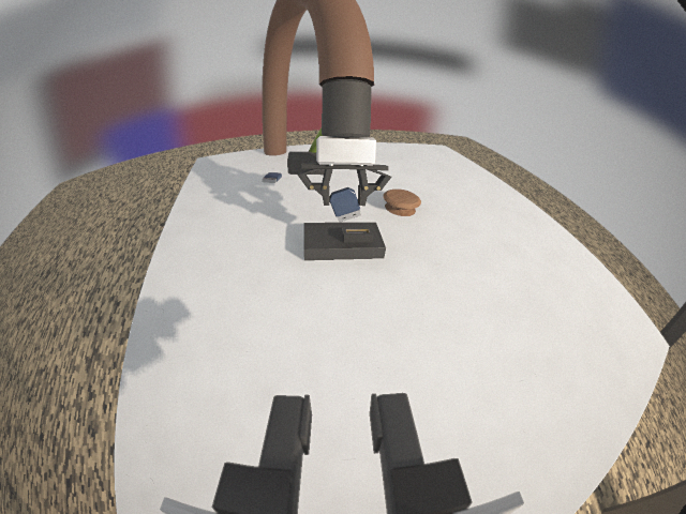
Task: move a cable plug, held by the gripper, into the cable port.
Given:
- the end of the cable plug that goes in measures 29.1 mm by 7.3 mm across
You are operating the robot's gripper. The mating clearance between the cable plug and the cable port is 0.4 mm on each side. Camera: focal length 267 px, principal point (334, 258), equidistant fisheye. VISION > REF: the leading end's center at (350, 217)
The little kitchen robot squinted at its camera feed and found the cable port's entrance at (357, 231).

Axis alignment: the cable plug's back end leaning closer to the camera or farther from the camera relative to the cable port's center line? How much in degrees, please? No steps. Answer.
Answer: closer, 4 degrees
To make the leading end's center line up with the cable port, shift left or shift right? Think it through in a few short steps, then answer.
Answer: Leading end at (350, 217), cable port at (357, 231)
Gap along the axis ≈ 21.3 mm
Pushed straight in, it lands at (348, 231)
Its miss has a component of 9.0 px left
Scale that way ≈ 0.77 px/mm
Offset = 9.0 / 0.77 = 11.7 mm
=> right
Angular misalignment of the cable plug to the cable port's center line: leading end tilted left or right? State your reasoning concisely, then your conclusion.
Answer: Leading end at (350, 217)
30 mm back along its center line: (342, 197)
If it were straight, that would be at (351, 196)
The difference has a component of 9.0 px left
At about 0.84 px/mm, that's 9.0 / 0.84 = 10.7 mm
Its back end leans asin(10.7 / 30) = 21° that way, so its leading end points right
=> right
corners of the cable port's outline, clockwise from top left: (346, 229), (368, 229), (369, 232), (346, 233)
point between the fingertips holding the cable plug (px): (344, 204)
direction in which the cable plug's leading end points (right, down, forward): [0.32, 0.70, 0.64]
